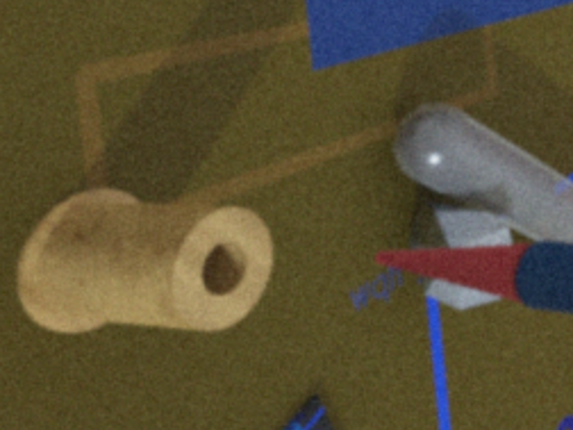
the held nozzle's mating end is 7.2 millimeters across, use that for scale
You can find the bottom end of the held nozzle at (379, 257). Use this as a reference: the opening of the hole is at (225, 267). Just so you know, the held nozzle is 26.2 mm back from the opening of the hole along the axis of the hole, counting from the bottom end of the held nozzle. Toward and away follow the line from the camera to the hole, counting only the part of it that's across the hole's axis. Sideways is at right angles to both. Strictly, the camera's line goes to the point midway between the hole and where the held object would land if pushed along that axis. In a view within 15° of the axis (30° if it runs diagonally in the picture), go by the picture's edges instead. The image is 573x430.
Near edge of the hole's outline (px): (202, 266)

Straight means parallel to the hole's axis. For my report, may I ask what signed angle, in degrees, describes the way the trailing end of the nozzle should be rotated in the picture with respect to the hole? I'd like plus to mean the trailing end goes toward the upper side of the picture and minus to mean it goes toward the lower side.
+2°

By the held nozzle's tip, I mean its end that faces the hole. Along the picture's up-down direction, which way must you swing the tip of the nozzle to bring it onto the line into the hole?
Downward
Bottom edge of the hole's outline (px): (218, 296)
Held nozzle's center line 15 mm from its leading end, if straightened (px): (471, 262)
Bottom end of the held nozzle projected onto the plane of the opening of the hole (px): (233, 249)

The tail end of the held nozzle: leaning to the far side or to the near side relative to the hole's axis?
Near side

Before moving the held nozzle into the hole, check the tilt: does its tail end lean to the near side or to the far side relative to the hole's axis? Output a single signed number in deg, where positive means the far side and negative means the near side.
-5

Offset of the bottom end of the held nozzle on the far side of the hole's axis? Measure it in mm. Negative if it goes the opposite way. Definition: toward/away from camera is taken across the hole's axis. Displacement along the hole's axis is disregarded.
1
